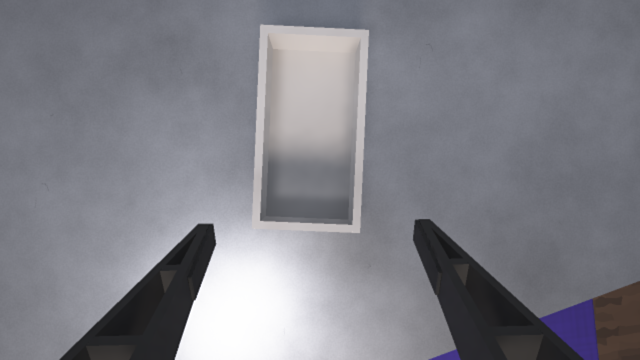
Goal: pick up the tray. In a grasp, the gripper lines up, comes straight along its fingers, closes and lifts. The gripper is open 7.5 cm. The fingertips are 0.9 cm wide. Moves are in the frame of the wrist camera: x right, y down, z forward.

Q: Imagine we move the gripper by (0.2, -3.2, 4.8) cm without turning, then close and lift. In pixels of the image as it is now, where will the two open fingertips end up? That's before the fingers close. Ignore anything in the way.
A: (243, 155) and (394, 152)

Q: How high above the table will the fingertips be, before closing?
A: 3.3 cm

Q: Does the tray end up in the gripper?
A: No
